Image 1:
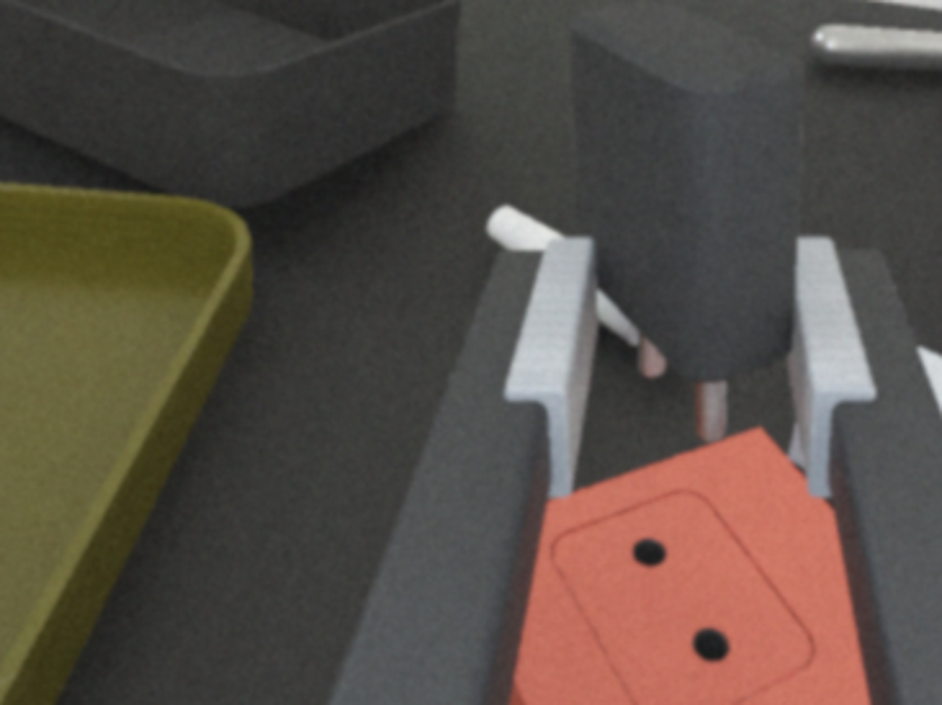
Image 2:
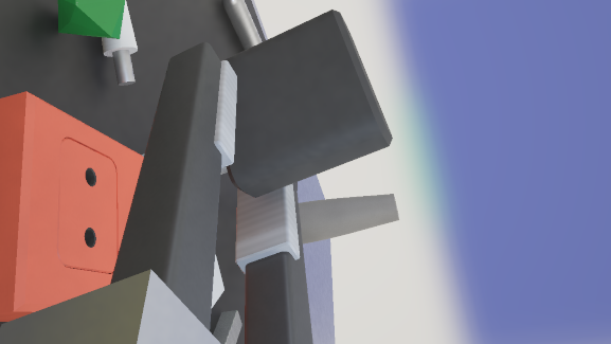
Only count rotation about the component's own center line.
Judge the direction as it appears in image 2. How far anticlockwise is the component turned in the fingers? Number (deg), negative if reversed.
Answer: 30

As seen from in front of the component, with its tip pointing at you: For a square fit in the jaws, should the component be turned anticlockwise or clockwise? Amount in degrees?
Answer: 30° anticlockwise

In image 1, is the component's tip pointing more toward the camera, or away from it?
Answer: away

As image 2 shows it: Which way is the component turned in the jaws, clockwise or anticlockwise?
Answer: anticlockwise
